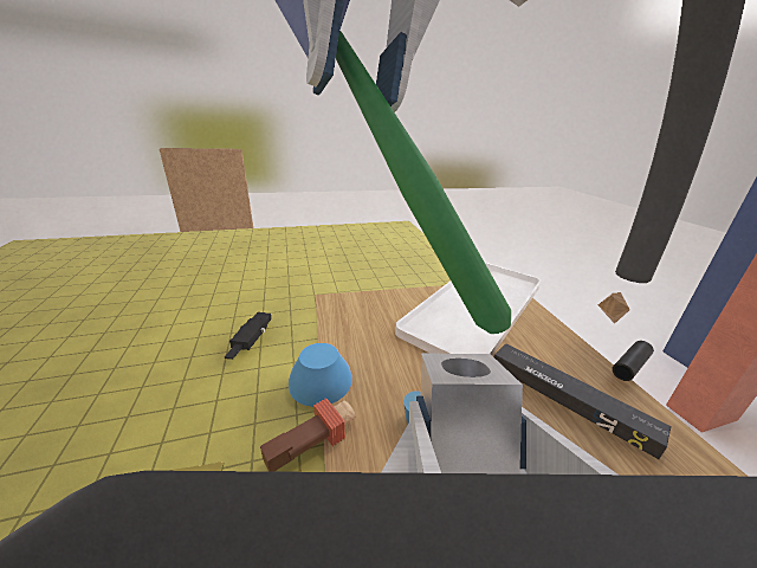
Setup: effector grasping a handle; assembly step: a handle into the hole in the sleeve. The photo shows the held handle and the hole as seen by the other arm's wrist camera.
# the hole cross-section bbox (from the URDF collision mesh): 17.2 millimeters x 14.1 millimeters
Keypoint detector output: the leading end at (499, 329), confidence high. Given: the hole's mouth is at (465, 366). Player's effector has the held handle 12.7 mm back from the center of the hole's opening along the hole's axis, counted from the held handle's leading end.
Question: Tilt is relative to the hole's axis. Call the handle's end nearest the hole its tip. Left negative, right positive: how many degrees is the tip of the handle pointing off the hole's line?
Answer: 29.4°
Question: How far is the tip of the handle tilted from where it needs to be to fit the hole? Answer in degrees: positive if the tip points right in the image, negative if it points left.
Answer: +29.4°
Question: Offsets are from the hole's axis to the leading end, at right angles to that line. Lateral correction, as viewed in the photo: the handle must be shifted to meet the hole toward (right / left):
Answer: Left
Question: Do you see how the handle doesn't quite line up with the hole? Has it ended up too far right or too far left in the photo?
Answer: It's ended up too far right.
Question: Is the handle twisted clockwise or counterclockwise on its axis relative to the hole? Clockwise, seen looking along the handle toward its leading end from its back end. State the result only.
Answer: Counterclockwise
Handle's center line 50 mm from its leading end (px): (415, 180)
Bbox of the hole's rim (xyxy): [441, 358, 490, 377]
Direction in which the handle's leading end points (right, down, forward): [0.50, 0.87, 0.03]
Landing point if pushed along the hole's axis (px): (498, 371)
